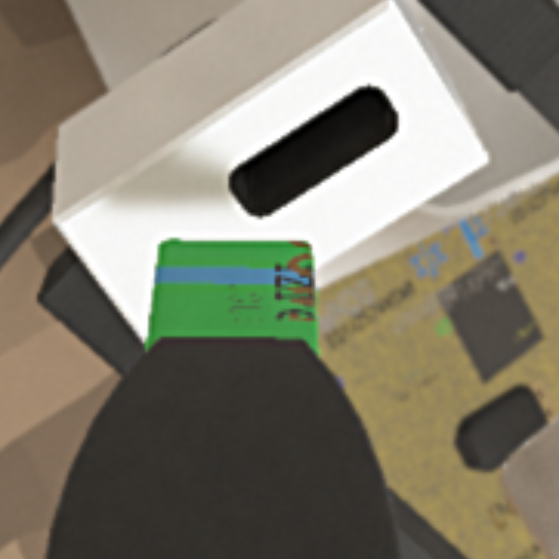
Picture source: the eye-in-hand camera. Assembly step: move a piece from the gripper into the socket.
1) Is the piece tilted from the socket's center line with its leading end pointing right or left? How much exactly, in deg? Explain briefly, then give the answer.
Leading end at (235,255)
50 mm back along its center line: (225,529)
If it were straight, that would be at (272,528)
The difference has a component of 46.9 px left
At about 13.75 px/mm, that's 46.9 / 13.75 = 3.4 mm
Its rear end leans asin(3.4 / 50) = 4° that way, so its leading end points right
Final answer: Right, 4°
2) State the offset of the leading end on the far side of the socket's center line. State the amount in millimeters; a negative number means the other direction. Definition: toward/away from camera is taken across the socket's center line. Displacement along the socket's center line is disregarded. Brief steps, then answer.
Leading end at (235,255), socket at (313,152)
Gap along the axis ≈ 9.0 mm
Pushed straight in, it lands at (230,219)
Its miss has a component of 47.8 px to the far side
Scale that way ≈ 9.7 px/mm
Offset = 47.8 / 9.7 = 4.9 mm
Final answer: 4.9
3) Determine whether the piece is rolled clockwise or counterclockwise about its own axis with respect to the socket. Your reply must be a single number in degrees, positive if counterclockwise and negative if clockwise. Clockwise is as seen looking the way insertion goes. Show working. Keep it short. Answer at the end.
Across its leading end, its midline runs from (161,254) to (309,255)
Matched to the socket, that would run from (174,292) to (298,217)
So it's rolled about 33° clockwise
Final answer: -33
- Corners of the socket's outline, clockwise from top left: (228,177), (373,84), (399,127), (256,218)
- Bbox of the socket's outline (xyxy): [228, 84, 399, 218]
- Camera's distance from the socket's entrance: 18.8 cm
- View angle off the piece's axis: 23°
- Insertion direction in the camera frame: [-0.02, -0.55, 0.83]
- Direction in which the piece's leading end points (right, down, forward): [0.05, -0.55, 0.83]
